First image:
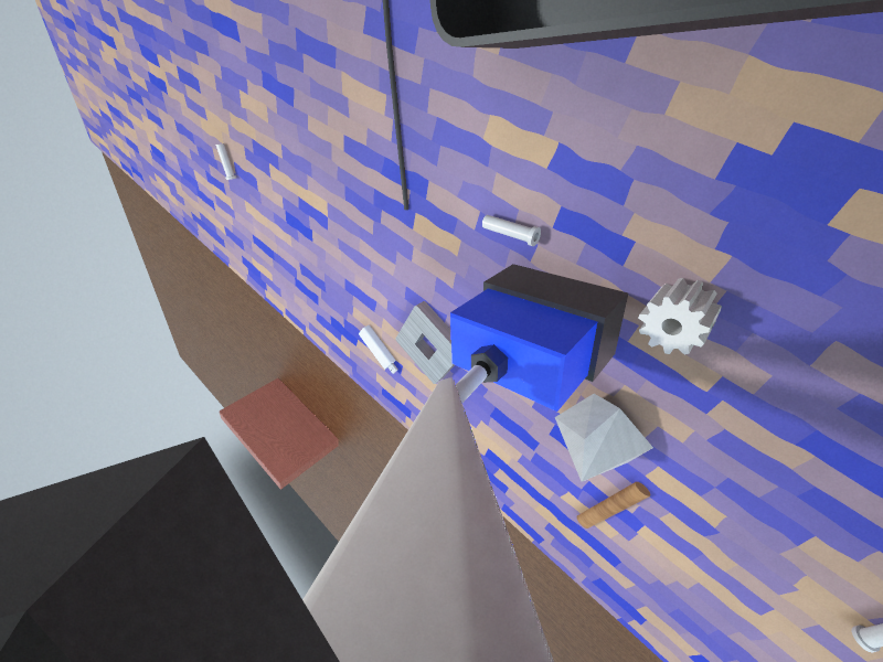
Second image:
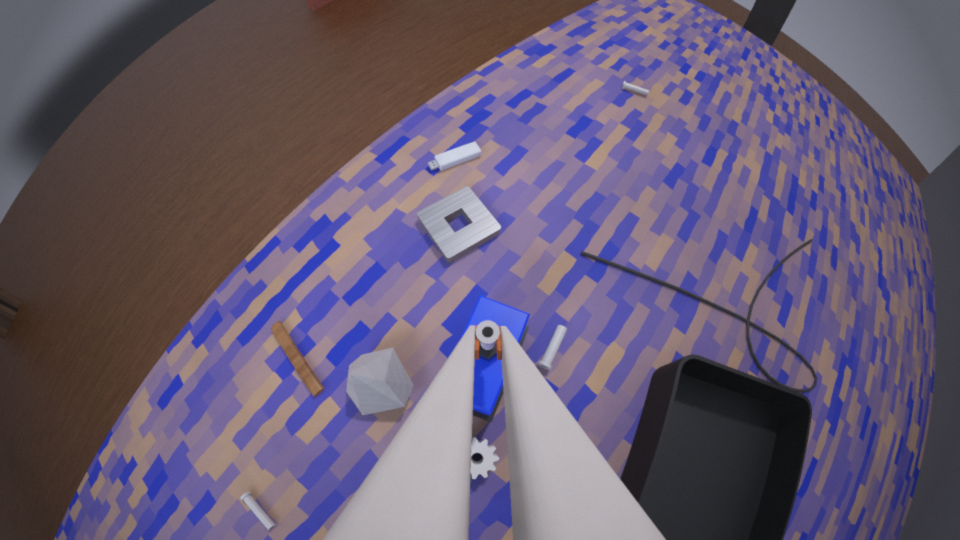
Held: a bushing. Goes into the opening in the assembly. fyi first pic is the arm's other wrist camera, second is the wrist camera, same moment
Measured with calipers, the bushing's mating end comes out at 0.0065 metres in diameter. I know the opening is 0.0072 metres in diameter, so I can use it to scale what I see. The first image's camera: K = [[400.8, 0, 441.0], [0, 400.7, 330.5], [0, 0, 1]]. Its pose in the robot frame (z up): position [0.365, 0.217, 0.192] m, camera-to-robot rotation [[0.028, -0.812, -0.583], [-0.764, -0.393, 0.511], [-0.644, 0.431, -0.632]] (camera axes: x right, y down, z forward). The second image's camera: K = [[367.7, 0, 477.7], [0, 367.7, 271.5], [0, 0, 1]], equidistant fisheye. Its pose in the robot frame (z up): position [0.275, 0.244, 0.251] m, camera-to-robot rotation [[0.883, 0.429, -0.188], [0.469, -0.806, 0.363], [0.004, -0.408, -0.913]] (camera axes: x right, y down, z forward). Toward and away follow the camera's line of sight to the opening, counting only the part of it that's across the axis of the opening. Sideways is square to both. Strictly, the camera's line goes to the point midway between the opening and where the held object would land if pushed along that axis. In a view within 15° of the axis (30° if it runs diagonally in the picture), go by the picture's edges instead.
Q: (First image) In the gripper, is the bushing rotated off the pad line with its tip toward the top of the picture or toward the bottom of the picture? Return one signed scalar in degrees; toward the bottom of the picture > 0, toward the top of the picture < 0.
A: -2
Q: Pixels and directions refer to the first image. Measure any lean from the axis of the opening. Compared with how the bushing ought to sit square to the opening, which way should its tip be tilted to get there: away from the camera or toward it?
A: Toward it
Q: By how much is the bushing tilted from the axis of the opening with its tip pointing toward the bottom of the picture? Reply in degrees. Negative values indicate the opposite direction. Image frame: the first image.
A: -4
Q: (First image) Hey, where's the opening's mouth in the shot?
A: [483, 368]
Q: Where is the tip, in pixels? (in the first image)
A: [479, 372]
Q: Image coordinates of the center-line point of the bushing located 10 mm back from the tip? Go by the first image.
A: [466, 386]
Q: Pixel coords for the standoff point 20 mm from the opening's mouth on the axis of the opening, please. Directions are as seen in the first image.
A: [451, 395]
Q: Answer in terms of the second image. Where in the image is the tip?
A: [487, 342]
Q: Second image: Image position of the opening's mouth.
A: [487, 342]
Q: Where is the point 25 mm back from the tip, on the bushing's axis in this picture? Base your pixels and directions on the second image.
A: [487, 333]
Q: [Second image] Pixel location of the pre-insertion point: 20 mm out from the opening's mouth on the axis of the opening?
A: [488, 331]
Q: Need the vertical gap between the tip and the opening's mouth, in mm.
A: 3.2 mm
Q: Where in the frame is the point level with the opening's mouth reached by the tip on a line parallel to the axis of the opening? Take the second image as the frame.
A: [487, 344]
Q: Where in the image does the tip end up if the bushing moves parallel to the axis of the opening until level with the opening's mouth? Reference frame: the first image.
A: [484, 368]
